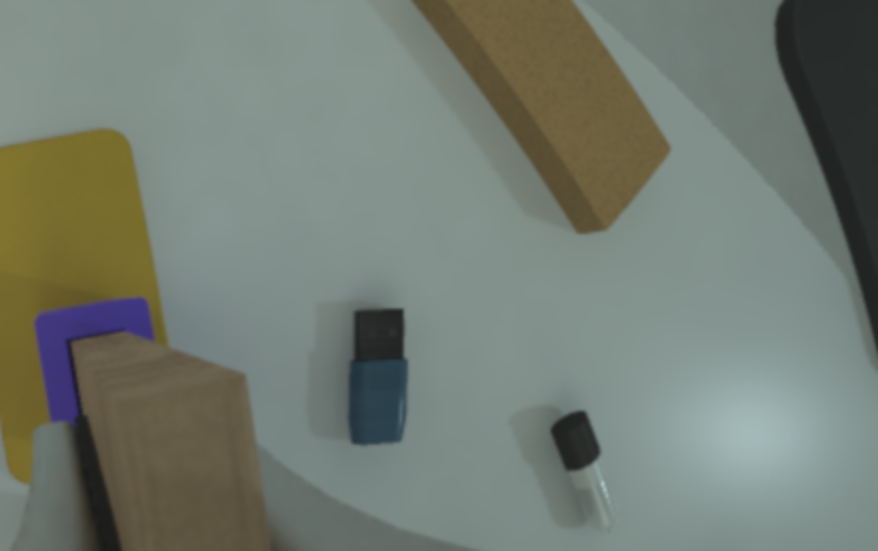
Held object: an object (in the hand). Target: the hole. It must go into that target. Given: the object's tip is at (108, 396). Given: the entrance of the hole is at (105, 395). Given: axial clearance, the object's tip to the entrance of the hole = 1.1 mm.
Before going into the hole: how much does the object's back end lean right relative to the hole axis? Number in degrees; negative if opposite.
0
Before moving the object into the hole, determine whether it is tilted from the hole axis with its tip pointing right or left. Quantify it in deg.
0°
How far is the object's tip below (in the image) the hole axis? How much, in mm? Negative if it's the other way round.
-0.1
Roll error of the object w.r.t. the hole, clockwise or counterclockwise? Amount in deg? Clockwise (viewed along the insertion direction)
0°
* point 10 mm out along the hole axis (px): (110, 402)
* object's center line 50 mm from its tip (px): (142, 444)
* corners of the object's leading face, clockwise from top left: (76, 345), (120, 337), (138, 445), (95, 454)
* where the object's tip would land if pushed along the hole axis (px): (107, 395)
